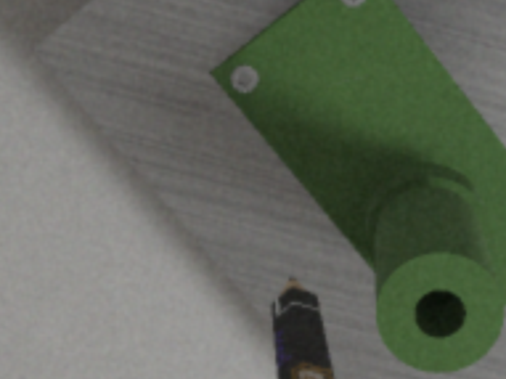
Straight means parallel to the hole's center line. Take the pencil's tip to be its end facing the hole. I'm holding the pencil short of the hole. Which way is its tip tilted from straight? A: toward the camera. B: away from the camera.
B

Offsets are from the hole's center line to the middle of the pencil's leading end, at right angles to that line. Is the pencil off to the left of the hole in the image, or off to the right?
It's off to the left.

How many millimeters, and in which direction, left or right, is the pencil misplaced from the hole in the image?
25.9 mm, left

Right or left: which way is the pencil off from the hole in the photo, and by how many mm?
Left, 25.9 mm

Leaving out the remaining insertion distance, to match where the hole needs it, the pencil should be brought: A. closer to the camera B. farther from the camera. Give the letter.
B

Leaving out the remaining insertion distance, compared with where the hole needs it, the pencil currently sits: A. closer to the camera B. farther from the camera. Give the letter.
A

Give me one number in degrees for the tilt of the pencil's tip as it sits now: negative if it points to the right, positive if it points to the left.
+6°

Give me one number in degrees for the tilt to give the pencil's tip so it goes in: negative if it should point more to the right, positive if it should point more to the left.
-6°
